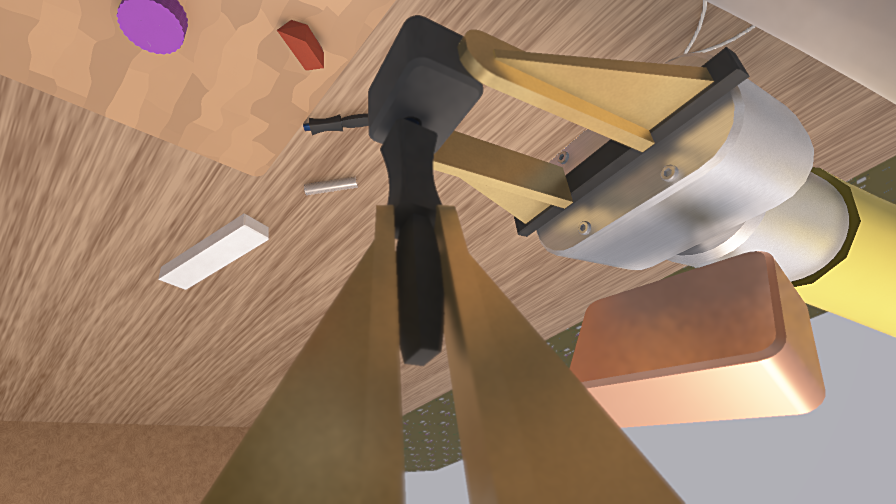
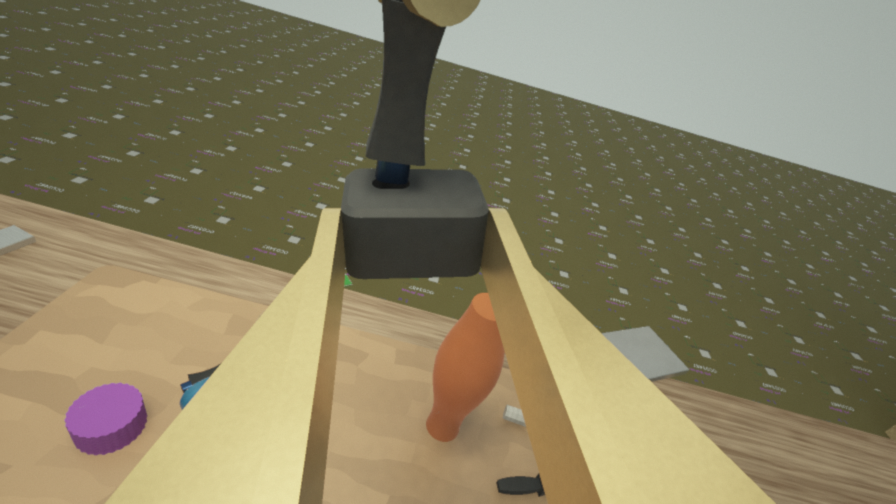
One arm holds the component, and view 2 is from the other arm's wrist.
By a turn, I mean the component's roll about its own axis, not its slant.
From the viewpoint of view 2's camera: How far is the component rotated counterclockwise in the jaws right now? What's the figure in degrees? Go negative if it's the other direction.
-24

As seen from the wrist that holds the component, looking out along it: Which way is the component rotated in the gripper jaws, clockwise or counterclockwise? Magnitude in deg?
24° clockwise

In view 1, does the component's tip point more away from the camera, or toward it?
Away

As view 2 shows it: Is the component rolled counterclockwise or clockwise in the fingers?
Clockwise
